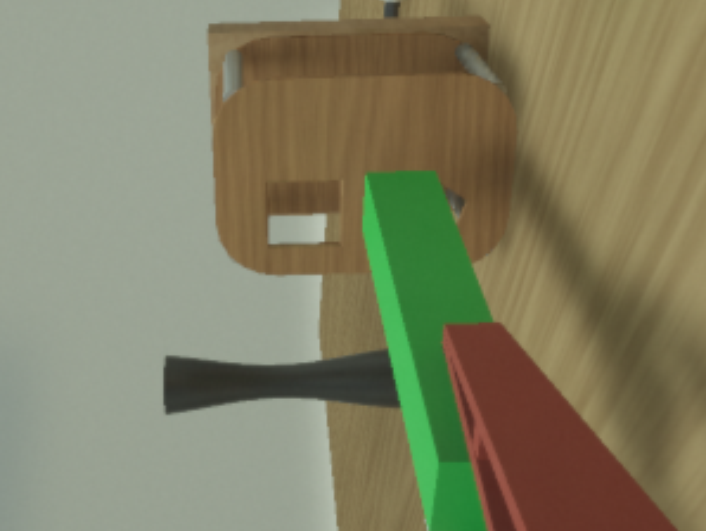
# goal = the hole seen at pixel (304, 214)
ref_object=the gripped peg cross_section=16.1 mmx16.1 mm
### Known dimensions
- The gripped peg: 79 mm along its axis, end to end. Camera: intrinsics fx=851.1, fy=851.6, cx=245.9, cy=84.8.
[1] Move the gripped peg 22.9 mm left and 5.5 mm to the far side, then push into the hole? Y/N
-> No. Swing the gripped peg's rear end 5.7° to the near side, pivoting on its tip. Then make that move, and guide it straight in.

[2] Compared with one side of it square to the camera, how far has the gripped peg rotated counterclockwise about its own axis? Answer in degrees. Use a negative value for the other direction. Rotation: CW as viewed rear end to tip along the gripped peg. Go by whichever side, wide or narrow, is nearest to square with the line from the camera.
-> -17.5
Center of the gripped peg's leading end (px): x=398, y=200
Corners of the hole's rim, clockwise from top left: x=268, y=183, x=341, y=181, x=340, y=244, x=269, y=246
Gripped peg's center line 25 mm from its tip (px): x=418, y=268
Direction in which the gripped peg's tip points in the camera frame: [-0.01, -0.45, 0.89]
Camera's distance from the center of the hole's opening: 21.9 cm
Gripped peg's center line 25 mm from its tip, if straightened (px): x=419, y=258
